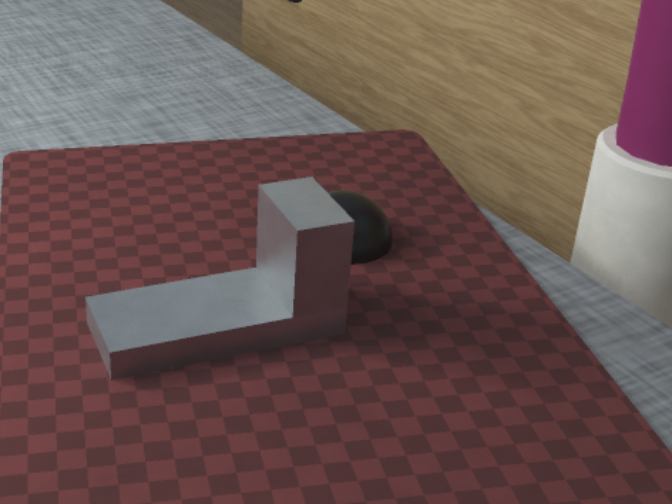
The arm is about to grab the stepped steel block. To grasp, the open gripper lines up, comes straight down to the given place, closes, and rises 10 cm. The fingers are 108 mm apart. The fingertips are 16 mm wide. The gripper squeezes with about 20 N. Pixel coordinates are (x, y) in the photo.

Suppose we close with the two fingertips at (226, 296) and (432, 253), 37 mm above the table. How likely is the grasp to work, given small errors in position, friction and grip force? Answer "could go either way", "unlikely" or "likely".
could go either way
